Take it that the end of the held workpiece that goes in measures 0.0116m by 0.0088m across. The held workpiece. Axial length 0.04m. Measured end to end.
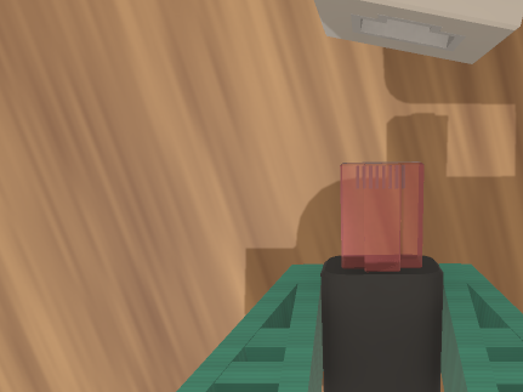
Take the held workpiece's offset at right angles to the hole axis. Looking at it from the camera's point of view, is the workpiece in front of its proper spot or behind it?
behind
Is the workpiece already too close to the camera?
No
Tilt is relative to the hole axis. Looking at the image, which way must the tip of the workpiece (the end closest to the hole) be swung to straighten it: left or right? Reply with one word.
right
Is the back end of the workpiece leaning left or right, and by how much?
Right, 11°
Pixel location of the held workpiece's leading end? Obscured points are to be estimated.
[381, 162]
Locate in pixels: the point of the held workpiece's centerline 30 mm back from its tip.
[381, 356]
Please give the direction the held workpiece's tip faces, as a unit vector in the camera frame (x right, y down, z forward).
[-0.01, -0.98, -0.21]
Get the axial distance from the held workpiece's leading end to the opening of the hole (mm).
16.8 mm
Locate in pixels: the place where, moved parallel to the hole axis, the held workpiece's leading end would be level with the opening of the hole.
[405, 40]
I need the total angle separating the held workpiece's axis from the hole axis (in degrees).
11°
